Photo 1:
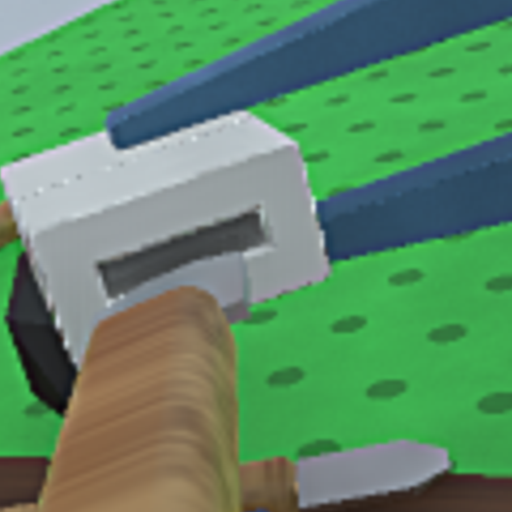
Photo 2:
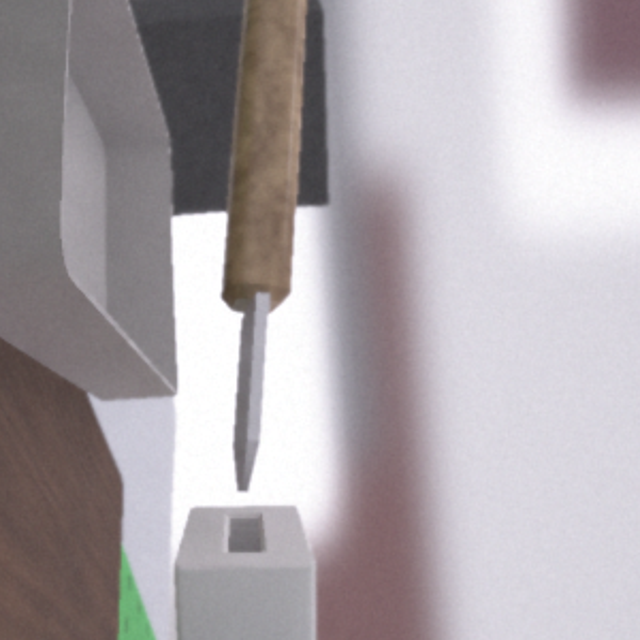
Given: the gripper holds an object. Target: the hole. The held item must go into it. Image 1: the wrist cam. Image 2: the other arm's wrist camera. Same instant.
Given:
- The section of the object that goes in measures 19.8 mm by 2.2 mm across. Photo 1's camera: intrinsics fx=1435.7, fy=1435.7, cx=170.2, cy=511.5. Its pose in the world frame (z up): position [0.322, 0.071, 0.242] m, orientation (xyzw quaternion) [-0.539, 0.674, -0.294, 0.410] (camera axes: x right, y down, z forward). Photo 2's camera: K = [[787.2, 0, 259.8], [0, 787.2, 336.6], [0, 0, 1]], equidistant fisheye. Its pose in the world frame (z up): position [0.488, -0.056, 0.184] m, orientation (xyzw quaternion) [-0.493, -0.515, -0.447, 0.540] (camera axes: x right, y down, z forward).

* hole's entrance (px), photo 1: (184, 256)
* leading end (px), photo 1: (172, 275)
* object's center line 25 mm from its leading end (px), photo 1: (164, 328)
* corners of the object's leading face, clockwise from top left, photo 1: (144, 283), (197, 260), (200, 267), (147, 290)
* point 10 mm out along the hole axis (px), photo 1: (200, 275)
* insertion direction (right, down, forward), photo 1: [-0.19, -0.40, 0.90]
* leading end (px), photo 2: (242, 493)
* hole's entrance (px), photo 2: (244, 530)
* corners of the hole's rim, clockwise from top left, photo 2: (229, 514), (257, 513), (261, 550), (227, 551)
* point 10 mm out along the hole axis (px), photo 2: (242, 469)
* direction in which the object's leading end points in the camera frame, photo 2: [-0.06, 0.98, -0.20]
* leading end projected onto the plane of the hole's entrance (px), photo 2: (242, 526)
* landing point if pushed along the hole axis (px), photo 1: (164, 264)

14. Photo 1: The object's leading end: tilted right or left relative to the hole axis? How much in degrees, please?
13 degrees right

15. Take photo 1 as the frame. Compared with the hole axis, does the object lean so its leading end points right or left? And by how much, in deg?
13 degrees right

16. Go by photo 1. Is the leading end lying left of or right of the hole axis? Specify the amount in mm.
3 mm left

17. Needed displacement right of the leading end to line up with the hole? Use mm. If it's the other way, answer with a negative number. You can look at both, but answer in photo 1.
3

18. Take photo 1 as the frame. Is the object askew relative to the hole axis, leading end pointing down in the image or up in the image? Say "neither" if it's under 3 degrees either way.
neither

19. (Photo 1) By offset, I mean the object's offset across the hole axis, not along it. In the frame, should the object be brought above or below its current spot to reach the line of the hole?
Above

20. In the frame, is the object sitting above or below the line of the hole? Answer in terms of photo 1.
Below

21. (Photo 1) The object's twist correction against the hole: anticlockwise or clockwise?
The twist correction is clockwise.

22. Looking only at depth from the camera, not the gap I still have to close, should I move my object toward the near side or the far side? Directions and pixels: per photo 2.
Toward the near side.
